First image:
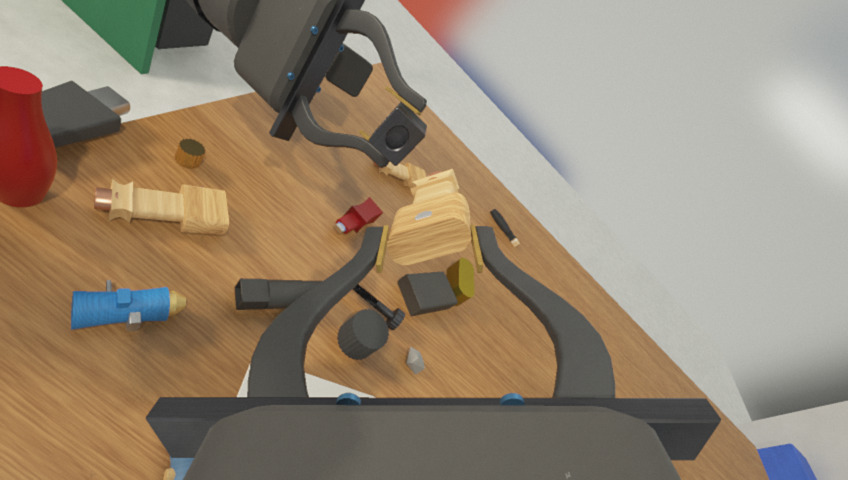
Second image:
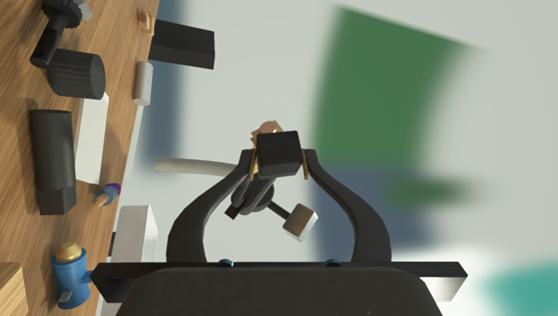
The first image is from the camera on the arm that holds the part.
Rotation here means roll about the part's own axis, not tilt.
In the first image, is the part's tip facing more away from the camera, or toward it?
Away
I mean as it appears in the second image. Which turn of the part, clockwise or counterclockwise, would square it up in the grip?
Counterclockwise
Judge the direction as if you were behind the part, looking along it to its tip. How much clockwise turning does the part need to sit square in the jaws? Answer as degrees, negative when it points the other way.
19
